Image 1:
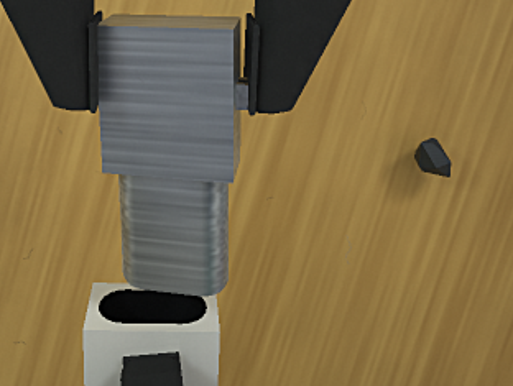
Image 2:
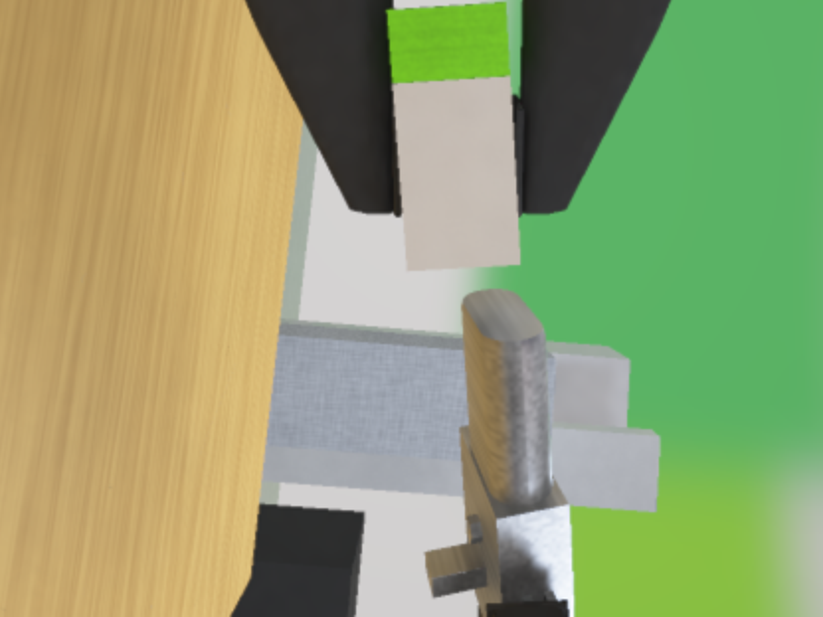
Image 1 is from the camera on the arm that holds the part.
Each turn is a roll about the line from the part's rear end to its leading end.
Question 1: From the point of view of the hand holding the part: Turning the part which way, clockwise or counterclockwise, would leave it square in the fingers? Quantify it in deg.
Counterclockwise, 12°
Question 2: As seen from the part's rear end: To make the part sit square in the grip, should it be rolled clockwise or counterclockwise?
Counterclockwise
